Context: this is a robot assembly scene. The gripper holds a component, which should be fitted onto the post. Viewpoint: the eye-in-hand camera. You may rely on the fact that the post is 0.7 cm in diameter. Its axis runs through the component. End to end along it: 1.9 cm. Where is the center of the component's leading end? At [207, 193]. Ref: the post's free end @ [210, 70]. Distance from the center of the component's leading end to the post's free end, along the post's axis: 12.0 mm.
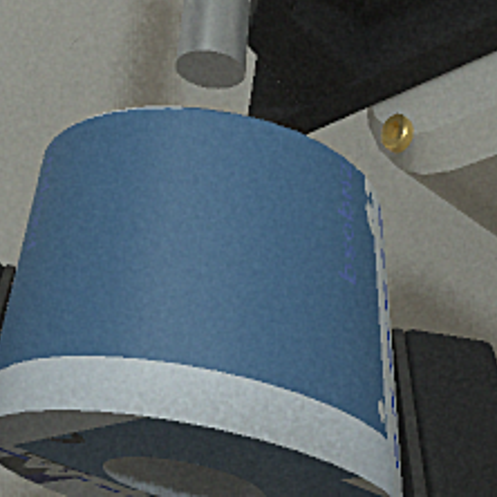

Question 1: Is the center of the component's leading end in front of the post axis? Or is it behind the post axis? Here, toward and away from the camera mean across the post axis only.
In front

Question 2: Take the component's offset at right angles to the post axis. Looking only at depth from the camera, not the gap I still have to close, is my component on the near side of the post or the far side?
It's on the near side.

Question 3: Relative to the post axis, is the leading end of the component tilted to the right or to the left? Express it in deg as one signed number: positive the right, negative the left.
-0.2

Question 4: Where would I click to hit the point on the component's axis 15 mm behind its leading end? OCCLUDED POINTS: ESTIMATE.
[188, 415]

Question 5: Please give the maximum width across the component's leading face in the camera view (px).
342 px

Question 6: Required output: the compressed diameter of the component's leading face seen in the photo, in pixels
152 px

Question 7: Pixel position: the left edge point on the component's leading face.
[43, 167]

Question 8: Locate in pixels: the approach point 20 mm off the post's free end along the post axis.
[187, 307]

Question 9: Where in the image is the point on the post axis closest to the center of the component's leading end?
[197, 200]

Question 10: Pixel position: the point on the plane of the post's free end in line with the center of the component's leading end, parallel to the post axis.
[219, 62]
